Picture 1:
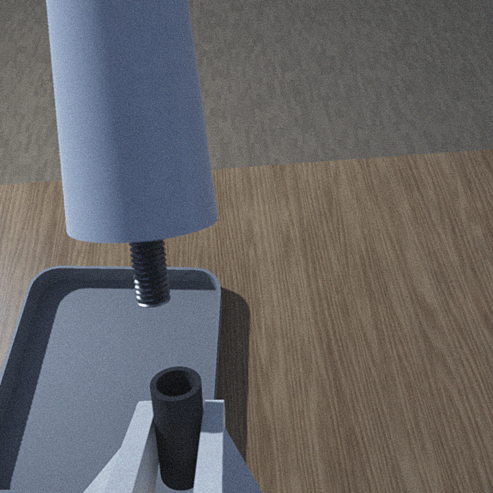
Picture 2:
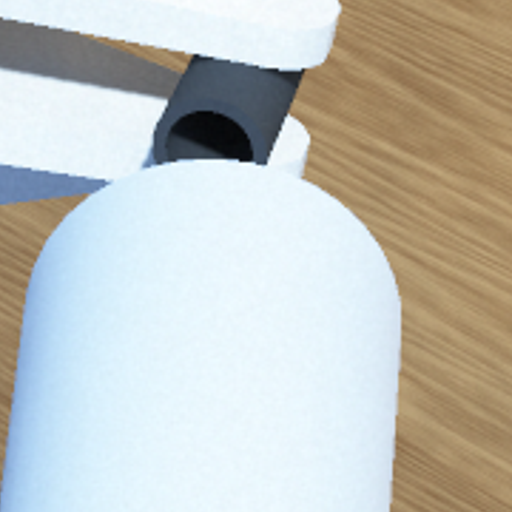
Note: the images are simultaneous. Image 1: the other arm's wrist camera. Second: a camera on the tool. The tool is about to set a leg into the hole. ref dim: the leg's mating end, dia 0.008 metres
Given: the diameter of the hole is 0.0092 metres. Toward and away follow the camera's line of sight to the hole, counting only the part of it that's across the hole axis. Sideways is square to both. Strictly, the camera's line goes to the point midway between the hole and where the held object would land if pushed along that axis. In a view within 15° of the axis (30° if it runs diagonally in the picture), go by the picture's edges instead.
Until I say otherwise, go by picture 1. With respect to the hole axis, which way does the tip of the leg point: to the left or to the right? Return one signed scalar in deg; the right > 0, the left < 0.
0
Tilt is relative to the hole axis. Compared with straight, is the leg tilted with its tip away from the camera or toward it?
It's tilted with its tip toward the camera.
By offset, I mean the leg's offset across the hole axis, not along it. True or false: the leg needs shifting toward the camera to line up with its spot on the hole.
True
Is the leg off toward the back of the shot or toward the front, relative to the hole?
Toward the back
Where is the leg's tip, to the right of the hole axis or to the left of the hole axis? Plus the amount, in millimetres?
left, 3 mm
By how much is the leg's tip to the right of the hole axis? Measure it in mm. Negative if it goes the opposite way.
-3
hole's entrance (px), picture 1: x=175, y=382
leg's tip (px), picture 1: x=153, y=301
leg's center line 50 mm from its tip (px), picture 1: x=127, y=70
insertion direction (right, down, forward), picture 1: [0.01, 0.90, 0.43]
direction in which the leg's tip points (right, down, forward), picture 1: [0.05, 0.96, 0.28]
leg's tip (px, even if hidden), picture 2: x=224, y=220
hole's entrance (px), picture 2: x=209, y=150
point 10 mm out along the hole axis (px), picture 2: x=187, y=196
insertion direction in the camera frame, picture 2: [0.11, -0.44, 0.89]
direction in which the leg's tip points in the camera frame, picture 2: [-0.05, -0.44, 0.90]
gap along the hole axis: 20 mm
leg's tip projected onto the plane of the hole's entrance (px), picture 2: x=263, y=127
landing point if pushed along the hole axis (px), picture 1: x=161, y=369
